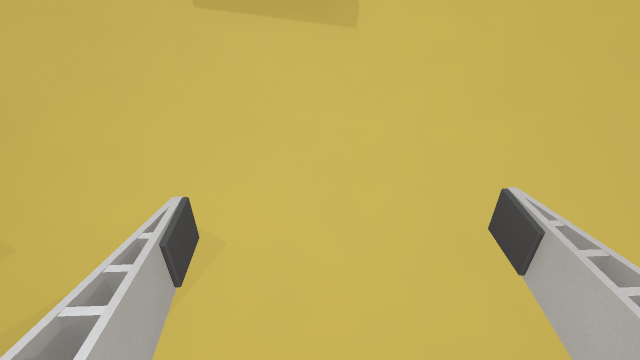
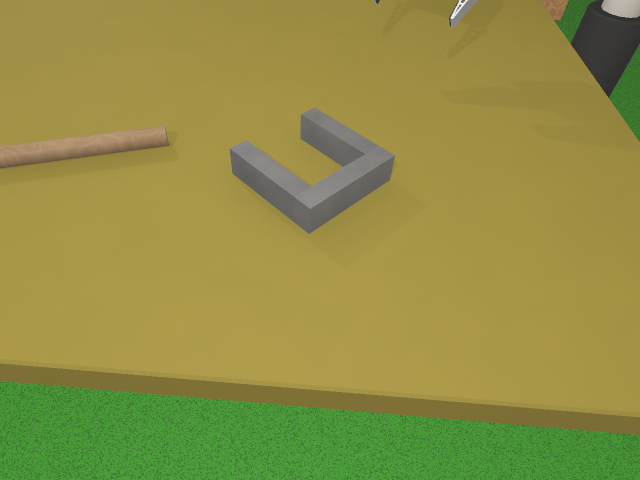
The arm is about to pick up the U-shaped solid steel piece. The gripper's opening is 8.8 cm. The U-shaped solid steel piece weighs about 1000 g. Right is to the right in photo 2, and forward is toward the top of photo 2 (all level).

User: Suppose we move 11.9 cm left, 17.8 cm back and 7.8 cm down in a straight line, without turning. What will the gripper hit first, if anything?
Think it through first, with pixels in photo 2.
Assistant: Path of the gripper's tip: [411, 10] to [293, 168]
Height above the table: 7.5 cm to -0.3 cm
After 17.4 cm, a finger hits the U-shaped solid steel piece at [362, 141].
Answer: The U-shaped solid steel piece
